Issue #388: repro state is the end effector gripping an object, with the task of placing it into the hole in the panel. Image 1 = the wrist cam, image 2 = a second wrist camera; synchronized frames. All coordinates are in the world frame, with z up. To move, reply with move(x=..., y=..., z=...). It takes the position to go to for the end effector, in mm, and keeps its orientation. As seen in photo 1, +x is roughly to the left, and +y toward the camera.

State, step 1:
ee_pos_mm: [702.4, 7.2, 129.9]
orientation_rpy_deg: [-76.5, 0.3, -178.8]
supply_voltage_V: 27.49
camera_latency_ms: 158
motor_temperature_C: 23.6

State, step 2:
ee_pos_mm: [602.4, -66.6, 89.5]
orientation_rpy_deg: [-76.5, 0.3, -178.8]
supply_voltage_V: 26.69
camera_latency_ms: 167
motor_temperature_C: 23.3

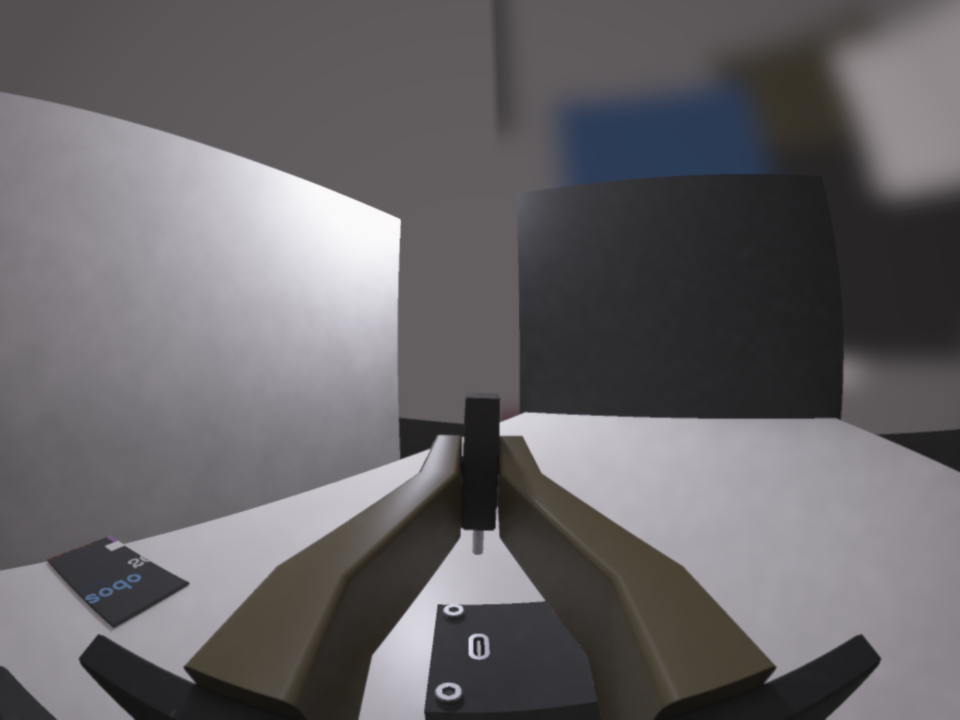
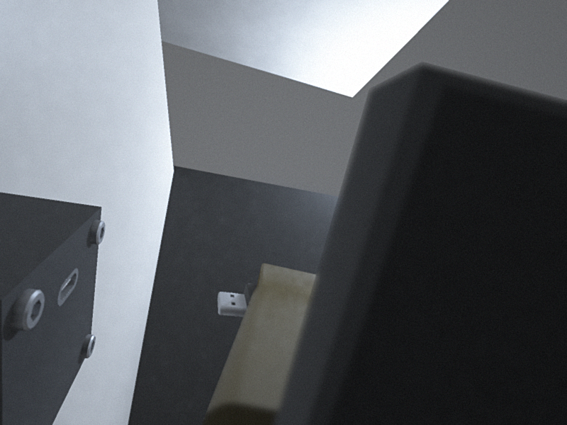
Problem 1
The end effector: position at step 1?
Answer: [702.4, 7.2, 129.9]
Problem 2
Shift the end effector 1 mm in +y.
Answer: move(x=602.4, y=-65.6, z=89.5)
